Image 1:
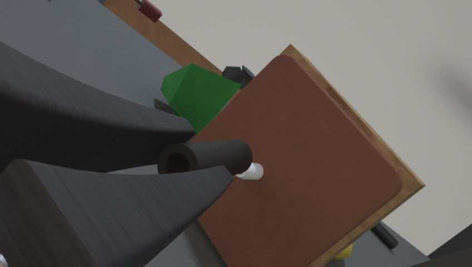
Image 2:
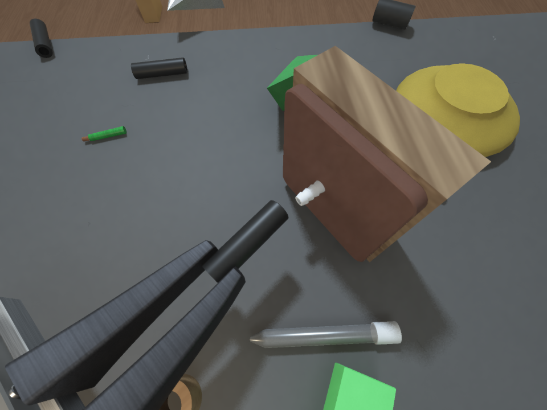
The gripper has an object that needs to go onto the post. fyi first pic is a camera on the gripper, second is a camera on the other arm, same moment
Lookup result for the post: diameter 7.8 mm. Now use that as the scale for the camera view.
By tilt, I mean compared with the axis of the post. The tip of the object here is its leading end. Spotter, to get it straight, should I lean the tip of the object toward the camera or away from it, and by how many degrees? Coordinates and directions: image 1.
Toward the camera, 6°
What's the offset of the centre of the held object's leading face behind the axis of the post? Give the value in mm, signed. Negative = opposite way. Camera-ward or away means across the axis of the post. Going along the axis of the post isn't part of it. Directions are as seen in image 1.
-5
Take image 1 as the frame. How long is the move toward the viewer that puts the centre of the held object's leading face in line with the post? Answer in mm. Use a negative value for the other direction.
-5
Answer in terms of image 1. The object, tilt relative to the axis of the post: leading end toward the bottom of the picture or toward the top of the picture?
up
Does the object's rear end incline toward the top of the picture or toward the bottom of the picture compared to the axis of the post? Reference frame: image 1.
down
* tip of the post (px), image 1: (240,170)
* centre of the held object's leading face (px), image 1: (236,156)
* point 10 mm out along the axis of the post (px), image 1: (229,168)
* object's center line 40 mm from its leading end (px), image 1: (189,164)
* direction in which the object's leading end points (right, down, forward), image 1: [0.37, -0.01, 0.93]
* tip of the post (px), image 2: (298,201)
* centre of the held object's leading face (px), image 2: (279,209)
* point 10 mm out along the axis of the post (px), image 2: (284,211)
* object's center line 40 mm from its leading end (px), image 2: (222,264)
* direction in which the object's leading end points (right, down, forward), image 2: [0.69, -0.66, 0.29]
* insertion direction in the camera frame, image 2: [0.80, -0.55, 0.25]
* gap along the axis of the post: 14 mm
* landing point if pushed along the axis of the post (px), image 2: (299,195)
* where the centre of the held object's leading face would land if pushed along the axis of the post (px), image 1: (251,159)
